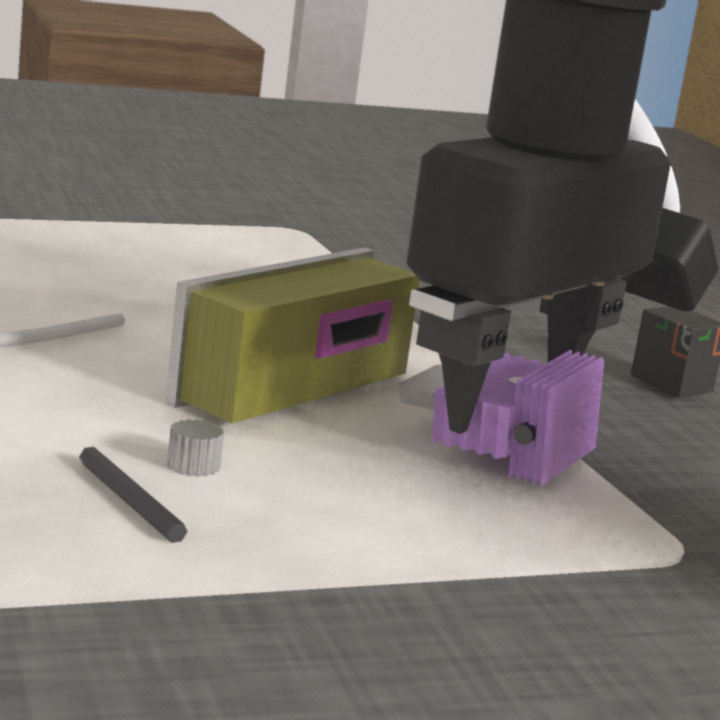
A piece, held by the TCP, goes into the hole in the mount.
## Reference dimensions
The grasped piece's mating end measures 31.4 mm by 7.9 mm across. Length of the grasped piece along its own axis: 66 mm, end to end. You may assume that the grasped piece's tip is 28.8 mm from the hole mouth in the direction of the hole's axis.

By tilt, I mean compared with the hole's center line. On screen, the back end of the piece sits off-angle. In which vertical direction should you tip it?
Down
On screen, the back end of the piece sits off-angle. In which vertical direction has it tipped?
Up
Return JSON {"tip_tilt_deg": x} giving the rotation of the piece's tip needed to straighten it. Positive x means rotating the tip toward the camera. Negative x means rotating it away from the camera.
{"tip_tilt_deg": -6}
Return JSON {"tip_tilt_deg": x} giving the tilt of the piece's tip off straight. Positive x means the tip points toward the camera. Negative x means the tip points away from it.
{"tip_tilt_deg": 6}
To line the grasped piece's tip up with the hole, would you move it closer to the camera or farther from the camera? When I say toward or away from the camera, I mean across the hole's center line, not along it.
closer
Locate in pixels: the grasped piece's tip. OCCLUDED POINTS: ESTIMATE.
(416, 383)
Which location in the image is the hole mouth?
(357, 329)
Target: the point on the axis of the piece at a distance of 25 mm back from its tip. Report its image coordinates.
(475, 397)
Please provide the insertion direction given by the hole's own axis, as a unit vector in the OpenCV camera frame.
[-0.76, -0.30, 0.57]
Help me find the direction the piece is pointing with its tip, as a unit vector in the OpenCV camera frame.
[-0.85, -0.20, 0.48]
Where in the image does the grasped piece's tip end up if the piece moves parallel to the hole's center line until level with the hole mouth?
(358, 360)
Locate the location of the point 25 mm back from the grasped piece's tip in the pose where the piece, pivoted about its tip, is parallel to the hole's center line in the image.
(469, 404)
